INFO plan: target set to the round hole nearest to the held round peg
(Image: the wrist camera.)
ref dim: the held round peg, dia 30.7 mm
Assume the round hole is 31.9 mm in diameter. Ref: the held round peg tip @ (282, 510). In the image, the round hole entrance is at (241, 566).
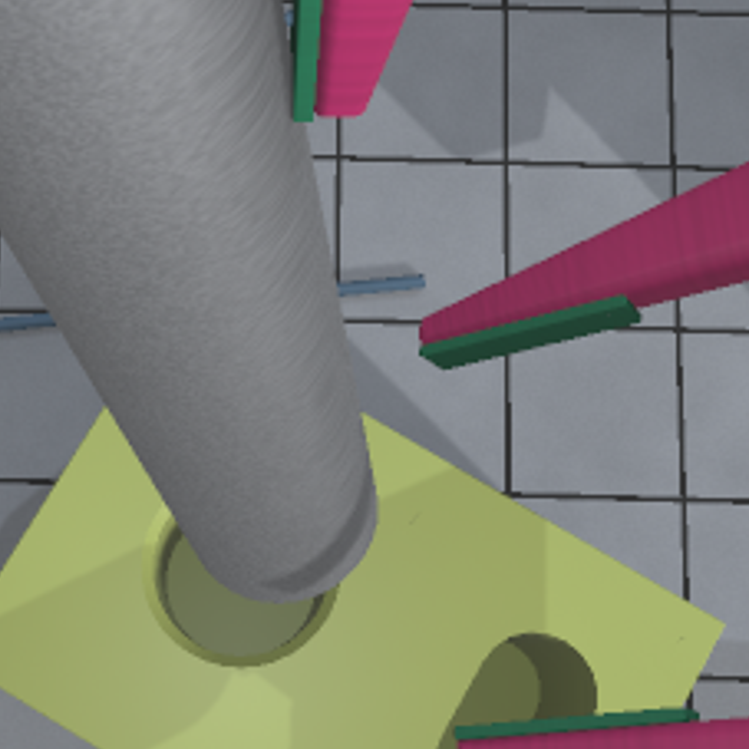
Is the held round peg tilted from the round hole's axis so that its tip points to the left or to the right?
right

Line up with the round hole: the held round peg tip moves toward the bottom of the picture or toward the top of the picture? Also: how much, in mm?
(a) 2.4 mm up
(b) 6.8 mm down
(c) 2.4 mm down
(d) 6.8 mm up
b

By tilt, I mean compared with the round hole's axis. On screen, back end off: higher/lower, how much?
Higher, 14°

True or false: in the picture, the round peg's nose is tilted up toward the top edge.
False

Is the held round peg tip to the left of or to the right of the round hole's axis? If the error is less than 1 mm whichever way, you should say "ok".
right

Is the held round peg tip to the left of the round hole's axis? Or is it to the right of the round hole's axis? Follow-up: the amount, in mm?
6.5 mm right
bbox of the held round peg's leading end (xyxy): [188, 424, 377, 602]
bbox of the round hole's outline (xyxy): [152, 478, 329, 655]
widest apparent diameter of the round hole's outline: 178 px
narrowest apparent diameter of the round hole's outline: 176 px
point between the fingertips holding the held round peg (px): (92, 92)
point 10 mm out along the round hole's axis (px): (241, 561)
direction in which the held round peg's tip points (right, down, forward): [0.16, 0.40, 0.90]
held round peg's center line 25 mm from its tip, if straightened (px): (287, 489)
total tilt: 17°
